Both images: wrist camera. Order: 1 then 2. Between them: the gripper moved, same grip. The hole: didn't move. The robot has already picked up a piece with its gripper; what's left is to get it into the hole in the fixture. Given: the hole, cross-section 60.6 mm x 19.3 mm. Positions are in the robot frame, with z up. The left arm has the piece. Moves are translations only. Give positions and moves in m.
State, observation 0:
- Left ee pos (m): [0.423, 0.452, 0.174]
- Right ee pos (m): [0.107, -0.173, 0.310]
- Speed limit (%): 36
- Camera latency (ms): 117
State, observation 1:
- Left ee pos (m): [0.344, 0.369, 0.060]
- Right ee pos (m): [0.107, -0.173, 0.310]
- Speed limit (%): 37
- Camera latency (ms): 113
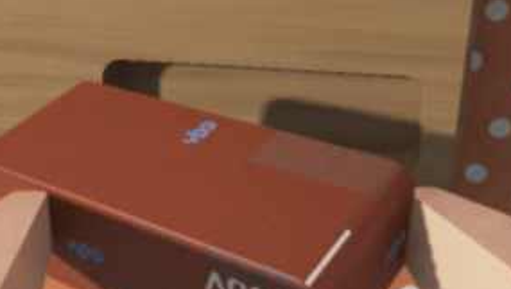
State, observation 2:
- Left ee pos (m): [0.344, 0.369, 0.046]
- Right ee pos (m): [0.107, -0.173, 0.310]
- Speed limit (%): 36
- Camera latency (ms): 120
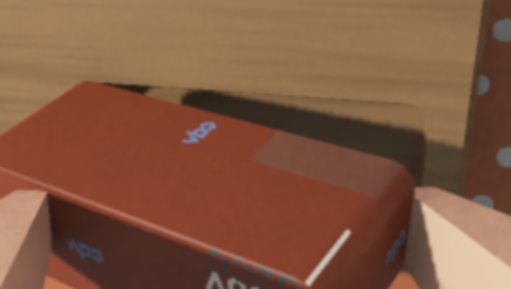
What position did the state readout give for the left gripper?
[0.344, 0.369, 0.046]
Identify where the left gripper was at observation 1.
[0.344, 0.369, 0.060]
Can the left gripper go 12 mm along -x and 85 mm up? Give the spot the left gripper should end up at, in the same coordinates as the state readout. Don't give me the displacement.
[0.332, 0.369, 0.131]
